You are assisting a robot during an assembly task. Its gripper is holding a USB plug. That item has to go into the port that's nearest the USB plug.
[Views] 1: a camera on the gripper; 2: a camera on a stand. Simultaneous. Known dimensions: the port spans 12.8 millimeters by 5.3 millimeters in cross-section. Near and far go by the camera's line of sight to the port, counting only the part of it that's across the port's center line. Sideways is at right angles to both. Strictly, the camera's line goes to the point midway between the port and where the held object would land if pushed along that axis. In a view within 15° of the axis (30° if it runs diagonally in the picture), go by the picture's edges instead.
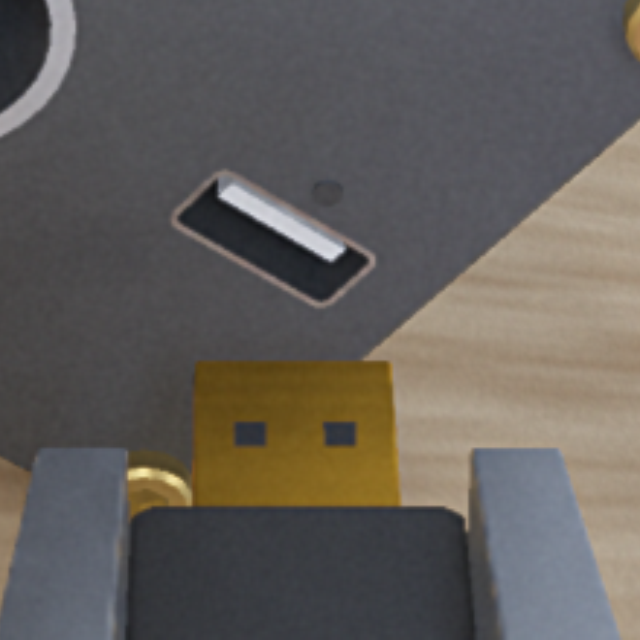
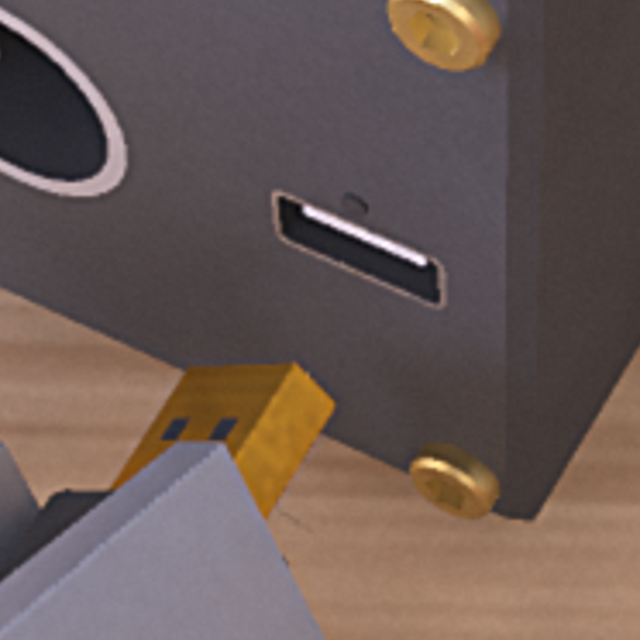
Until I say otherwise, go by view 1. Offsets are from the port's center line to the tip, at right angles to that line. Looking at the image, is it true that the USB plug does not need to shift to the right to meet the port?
Yes
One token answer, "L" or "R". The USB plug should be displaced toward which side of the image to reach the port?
L
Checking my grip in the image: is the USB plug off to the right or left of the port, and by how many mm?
Right, 0.6 mm
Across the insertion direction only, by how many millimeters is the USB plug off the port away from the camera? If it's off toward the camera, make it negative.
-0.7 mm
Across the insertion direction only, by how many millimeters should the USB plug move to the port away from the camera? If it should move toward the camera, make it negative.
+0.7 mm
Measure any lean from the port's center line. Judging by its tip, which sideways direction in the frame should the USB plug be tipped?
Left
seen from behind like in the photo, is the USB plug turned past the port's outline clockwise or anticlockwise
anticlockwise
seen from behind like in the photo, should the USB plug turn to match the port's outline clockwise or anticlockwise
clockwise
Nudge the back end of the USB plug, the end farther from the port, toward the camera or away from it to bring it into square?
Toward the camera
